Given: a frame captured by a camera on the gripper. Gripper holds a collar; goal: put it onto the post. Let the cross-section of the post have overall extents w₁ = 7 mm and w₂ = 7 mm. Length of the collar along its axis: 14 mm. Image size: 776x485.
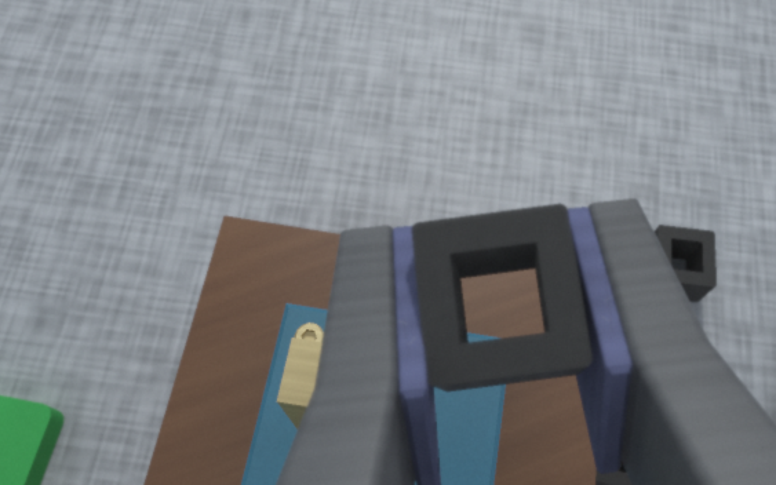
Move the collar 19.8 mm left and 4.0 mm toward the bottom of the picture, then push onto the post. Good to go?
No. Tilt the collar's top 7.4° right and 7.9° toward the top of the picture, pivoting on its bottom. Turn it 15.1° clockwise, as seen from its top. Then make that move, and guide it straight on.
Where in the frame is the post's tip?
[315, 373]
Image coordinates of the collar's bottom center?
[503, 311]
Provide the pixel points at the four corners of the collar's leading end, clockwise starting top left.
[427, 252], [560, 234], [583, 374], [442, 392]
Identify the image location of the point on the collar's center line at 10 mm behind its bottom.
[500, 298]
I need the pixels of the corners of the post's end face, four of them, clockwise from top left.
[291, 337], [353, 347], [339, 411], [276, 401]
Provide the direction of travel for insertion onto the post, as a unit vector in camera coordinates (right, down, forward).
[-0.07, 0.48, 0.88]
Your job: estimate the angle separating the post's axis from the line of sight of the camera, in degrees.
12.1
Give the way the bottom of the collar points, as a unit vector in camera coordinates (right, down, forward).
[0.06, 0.35, 0.93]
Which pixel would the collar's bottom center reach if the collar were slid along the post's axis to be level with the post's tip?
[491, 340]
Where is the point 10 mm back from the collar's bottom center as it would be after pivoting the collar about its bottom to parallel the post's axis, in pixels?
[514, 283]
